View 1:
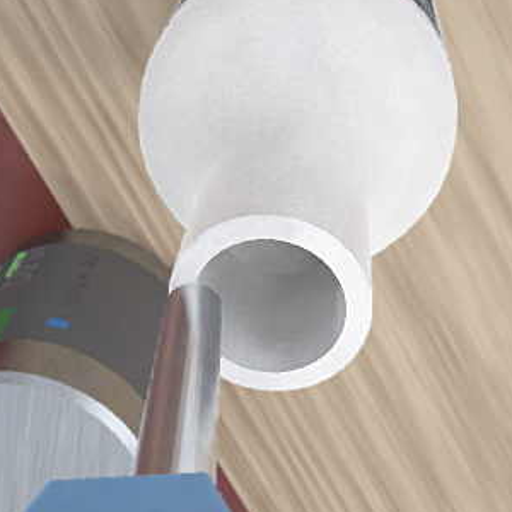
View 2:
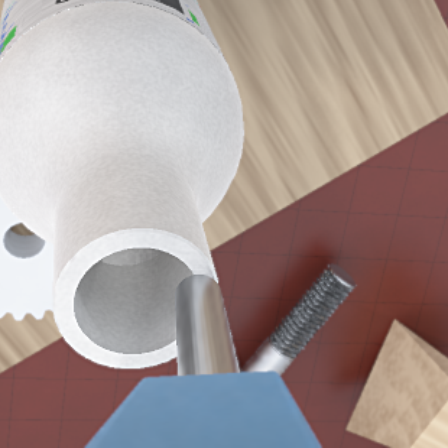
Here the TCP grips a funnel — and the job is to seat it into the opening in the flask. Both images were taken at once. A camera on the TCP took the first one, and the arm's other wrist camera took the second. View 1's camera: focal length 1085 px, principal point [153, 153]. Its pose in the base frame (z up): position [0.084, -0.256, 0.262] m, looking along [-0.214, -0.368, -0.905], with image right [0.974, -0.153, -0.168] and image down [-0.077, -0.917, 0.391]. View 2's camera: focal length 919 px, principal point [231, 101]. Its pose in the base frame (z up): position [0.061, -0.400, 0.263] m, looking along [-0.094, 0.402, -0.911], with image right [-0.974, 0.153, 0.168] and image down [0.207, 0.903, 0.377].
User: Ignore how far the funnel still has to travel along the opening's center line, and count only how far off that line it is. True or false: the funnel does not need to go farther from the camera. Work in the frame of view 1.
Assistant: True

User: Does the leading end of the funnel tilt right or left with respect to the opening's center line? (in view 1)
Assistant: Left

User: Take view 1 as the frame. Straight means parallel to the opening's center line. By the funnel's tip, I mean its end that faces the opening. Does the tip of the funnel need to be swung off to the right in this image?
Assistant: Yes.

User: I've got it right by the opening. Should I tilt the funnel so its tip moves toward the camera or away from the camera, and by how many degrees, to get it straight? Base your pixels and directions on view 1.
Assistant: Tip away from the camera, 4°

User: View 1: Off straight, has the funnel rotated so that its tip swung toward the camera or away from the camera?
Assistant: Toward the camera
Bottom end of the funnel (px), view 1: [194, 307]
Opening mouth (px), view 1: [268, 307]
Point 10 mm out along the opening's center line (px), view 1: [261, 354]
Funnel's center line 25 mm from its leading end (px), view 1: [176, 455]
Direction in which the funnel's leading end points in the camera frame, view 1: [0.10, -0.47, 0.88]
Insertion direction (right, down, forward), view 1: [0.17, -0.39, 0.90]
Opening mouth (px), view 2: [137, 302]
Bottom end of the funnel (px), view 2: [198, 295]
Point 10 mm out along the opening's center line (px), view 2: [142, 344]
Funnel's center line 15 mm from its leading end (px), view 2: [206, 353]
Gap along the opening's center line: 0 mm
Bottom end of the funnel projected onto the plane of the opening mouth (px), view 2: [197, 293]
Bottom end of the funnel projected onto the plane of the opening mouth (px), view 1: [194, 304]

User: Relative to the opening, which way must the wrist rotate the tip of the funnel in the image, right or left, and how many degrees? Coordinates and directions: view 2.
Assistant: Left, 3 degrees

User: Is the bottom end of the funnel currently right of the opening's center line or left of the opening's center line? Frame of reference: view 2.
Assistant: Right

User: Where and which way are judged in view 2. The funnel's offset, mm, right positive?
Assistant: 9 mm
